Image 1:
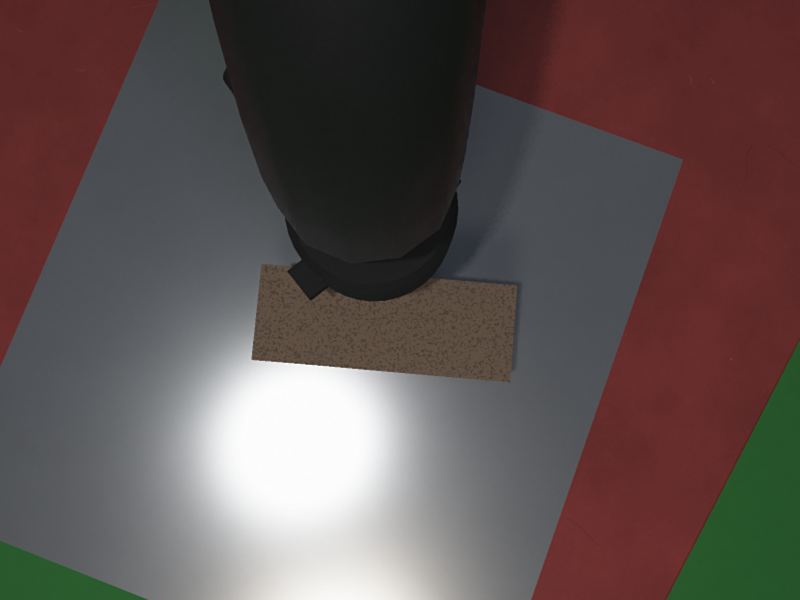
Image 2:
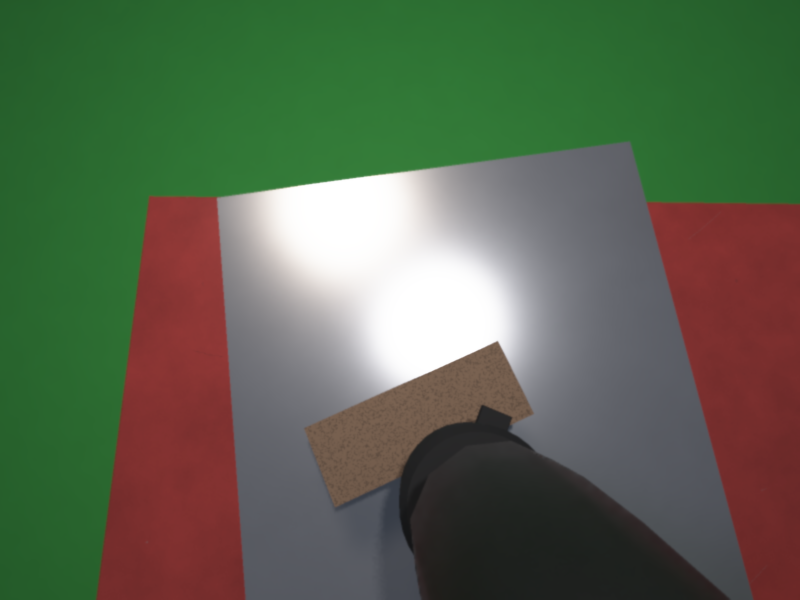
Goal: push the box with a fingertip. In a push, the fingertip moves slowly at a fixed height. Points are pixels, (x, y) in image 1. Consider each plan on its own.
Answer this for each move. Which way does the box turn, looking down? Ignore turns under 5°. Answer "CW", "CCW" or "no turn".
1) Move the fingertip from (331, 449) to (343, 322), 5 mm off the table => CW
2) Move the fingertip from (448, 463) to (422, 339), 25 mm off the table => CCW
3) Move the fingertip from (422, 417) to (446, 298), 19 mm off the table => CCW
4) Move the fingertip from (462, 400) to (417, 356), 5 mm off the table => CCW
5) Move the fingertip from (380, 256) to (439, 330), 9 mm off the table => CW
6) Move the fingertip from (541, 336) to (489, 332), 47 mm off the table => no turn
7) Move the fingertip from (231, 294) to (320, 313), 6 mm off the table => no turn
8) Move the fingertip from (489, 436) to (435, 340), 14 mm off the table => CCW
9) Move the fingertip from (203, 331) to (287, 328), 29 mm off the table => no turn
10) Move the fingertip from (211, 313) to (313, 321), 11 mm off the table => no turn
